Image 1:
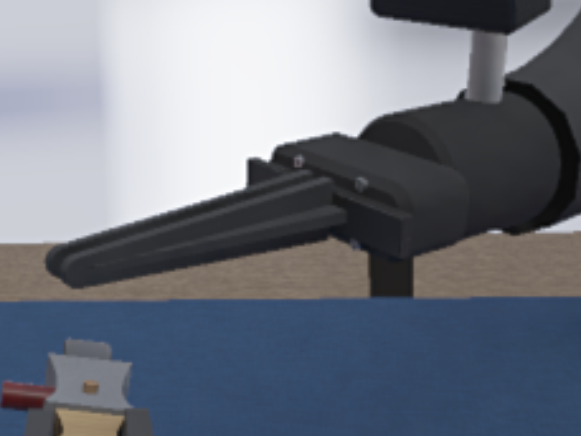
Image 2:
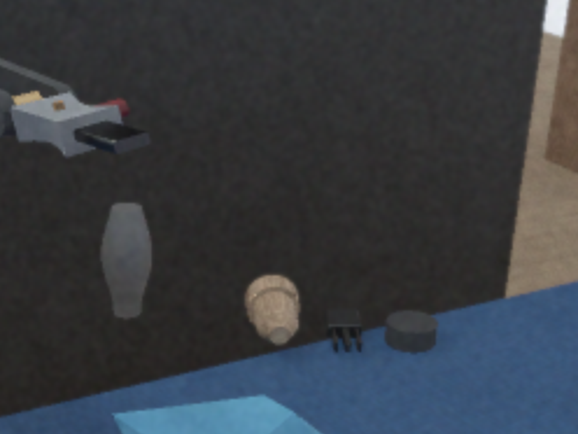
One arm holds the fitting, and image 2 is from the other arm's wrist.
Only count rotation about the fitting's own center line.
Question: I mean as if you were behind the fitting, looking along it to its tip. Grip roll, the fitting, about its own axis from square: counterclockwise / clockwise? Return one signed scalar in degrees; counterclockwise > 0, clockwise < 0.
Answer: -8
